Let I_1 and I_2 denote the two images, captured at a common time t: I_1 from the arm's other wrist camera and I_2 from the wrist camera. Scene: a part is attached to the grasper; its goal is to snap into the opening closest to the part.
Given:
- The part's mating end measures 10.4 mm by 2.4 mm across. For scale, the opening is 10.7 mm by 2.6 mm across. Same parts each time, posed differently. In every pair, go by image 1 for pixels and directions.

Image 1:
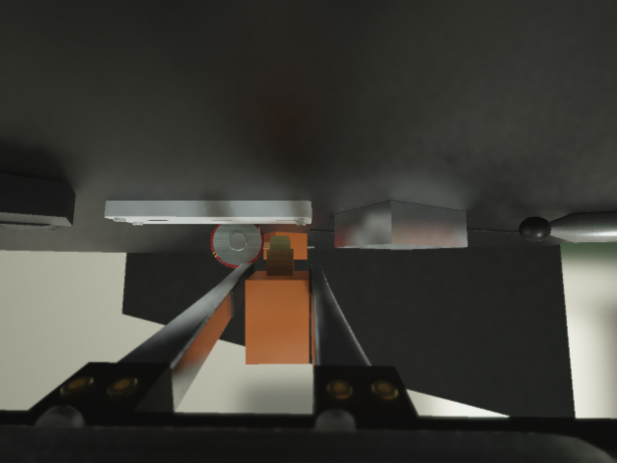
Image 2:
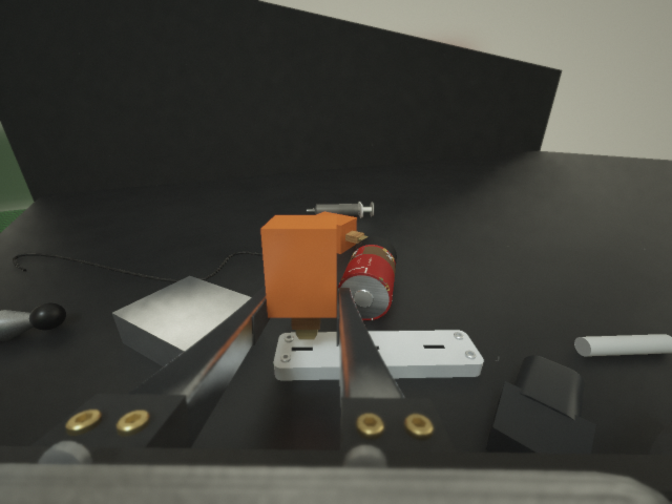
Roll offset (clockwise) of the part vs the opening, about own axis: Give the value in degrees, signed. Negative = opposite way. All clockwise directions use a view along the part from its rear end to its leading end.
+1.9
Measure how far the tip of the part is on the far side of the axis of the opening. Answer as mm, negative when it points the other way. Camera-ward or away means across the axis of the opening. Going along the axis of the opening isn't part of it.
-1
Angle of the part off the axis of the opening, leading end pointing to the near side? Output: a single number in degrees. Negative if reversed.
+5.9
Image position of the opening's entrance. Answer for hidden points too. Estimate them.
x=286, y=220
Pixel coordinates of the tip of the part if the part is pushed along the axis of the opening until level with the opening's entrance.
x=280, y=220
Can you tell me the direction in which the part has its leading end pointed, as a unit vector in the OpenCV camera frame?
[0.00, -1.00, 0.00]

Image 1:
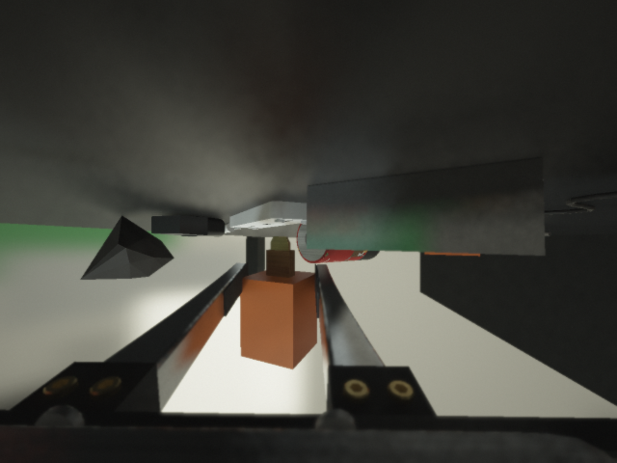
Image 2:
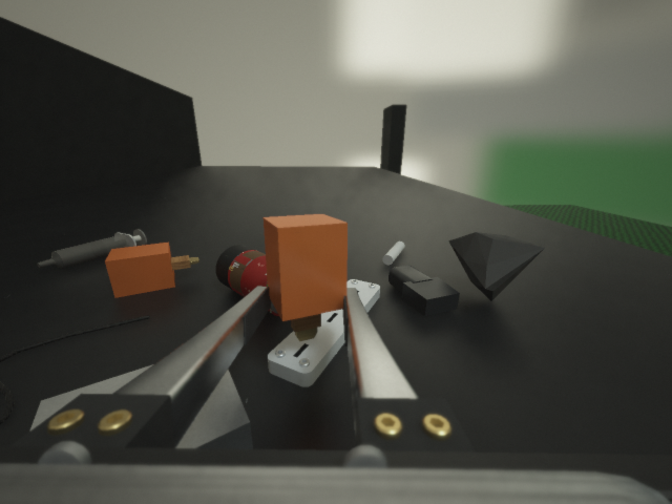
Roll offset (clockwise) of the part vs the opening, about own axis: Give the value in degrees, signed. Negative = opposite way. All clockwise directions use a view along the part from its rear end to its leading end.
+38.7
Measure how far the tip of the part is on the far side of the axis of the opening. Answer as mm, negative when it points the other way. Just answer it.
-1
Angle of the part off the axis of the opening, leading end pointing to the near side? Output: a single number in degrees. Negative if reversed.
+4.4
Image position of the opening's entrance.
x=286, y=221
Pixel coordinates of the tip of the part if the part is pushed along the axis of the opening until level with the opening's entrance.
x=280, y=220
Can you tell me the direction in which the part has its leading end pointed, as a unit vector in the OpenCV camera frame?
[0.00, -1.00, -0.04]

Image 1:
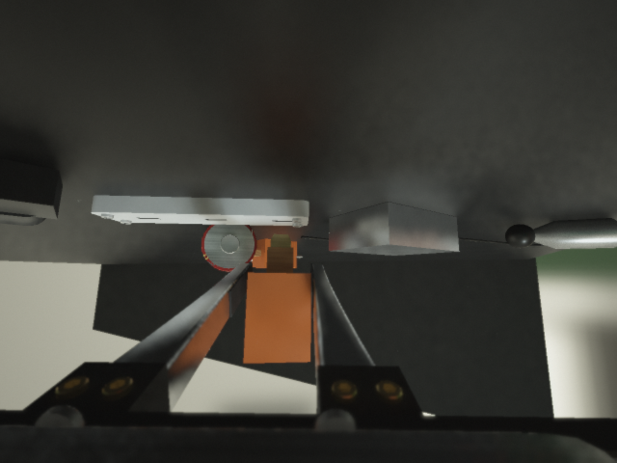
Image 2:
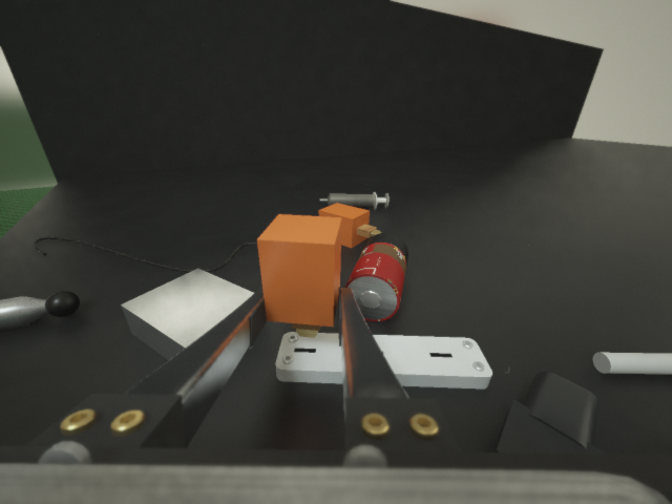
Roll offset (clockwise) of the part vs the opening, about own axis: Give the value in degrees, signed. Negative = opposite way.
+4.6
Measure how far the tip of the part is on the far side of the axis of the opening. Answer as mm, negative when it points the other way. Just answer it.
+3
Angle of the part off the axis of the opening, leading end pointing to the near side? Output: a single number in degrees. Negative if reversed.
0.0
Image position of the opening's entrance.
x=282, y=221
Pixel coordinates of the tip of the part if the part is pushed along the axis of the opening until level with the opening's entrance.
x=281, y=222
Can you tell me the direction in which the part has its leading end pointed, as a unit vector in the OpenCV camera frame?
[0.01, -0.99, 0.16]
